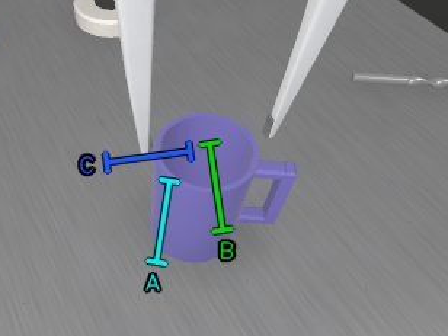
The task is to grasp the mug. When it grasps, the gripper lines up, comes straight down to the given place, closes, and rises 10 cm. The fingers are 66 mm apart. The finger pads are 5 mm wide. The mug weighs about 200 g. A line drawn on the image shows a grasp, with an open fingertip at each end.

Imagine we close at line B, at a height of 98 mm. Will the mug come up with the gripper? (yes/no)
no
